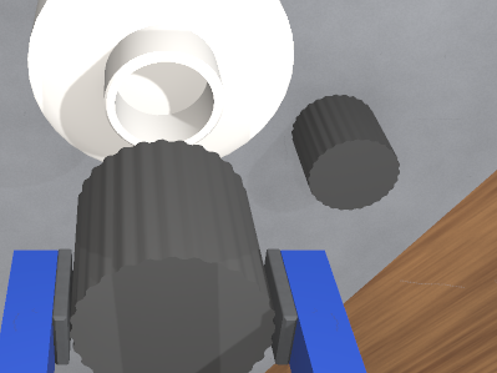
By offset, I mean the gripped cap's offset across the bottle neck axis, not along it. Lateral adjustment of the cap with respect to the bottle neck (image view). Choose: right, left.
Right

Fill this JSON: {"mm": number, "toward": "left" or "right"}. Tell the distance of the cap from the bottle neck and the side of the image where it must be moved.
{"mm": 3, "toward": "right"}

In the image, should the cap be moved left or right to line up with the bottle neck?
Right
